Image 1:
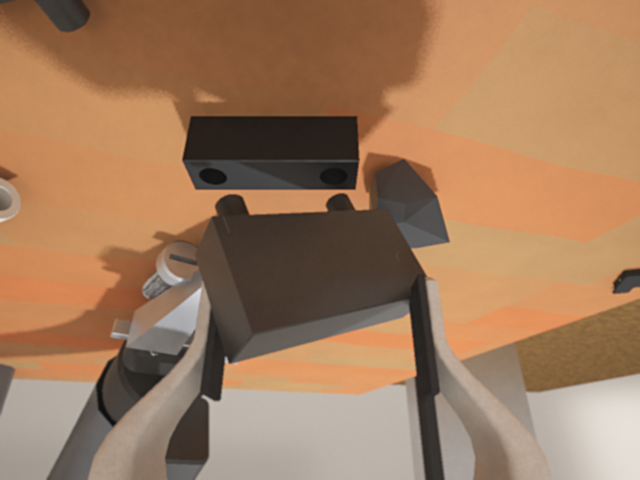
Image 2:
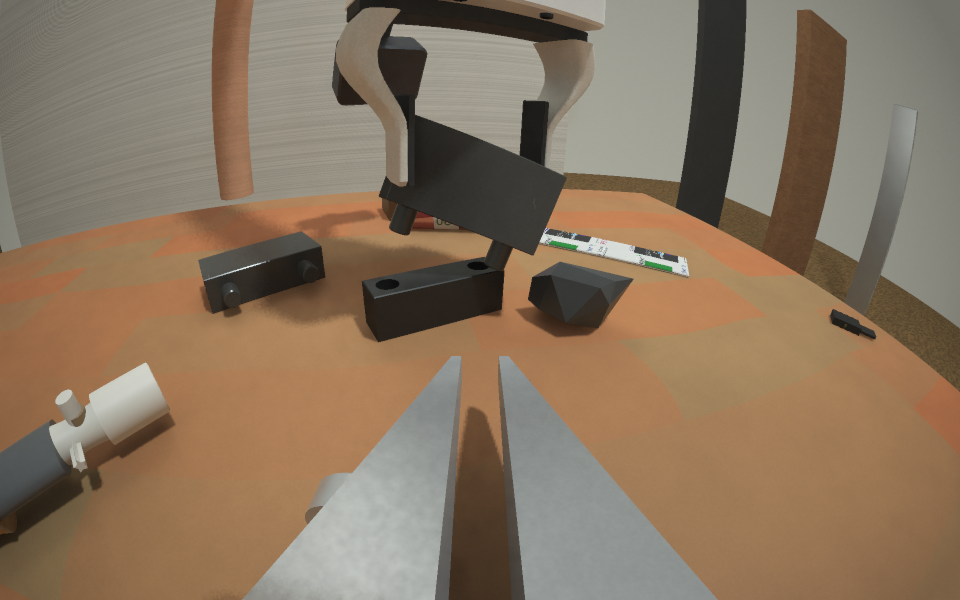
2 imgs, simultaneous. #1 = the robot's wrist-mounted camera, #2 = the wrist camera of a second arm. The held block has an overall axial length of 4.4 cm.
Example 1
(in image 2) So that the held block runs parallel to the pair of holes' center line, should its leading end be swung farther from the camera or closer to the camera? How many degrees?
10.1° farther
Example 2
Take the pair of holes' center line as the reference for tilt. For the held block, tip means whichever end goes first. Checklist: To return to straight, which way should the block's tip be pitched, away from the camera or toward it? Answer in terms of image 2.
The tip should be pitched 10.1° away from the camera.
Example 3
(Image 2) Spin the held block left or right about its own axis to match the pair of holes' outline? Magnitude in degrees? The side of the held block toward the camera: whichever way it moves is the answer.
28.9° right
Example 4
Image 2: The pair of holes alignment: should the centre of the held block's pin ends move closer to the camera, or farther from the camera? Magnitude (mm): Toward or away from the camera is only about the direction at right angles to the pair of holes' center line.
2 mm closer
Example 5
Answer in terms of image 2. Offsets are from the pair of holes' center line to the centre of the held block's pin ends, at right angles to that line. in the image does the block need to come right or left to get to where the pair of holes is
left
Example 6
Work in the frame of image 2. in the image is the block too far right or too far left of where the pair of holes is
too far right
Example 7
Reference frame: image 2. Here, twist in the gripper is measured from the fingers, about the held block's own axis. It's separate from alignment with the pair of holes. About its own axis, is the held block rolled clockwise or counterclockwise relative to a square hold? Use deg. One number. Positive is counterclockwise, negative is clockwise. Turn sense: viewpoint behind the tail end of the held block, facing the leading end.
-28.9
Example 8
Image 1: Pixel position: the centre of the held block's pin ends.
(287, 201)
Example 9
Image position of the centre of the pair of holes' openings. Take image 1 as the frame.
(273, 176)
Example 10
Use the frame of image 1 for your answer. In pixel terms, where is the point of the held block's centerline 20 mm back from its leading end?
(310, 252)
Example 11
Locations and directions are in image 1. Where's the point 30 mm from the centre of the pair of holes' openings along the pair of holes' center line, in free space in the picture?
(267, 258)
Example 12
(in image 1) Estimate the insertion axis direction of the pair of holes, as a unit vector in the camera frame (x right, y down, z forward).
[0.00, -0.88, 0.47]
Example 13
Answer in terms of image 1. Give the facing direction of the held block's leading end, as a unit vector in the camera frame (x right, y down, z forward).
[-0.39, -0.81, 0.43]
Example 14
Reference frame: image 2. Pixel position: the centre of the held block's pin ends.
(446, 249)
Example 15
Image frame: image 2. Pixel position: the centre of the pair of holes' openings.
(435, 274)
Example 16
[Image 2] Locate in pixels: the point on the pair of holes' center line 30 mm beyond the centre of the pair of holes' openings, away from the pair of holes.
(434, 200)
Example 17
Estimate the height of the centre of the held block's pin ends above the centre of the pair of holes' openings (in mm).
10
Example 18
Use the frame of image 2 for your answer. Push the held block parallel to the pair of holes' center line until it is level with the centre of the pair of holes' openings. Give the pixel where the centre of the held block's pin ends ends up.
(446, 272)
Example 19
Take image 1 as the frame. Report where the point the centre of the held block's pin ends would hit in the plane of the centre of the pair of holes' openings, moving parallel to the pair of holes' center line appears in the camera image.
(288, 176)
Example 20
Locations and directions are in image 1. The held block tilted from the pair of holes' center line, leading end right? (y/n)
no
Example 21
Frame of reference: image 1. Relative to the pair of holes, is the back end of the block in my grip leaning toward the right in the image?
Yes
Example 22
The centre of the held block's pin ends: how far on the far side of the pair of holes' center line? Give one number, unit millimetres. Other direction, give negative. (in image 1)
-1
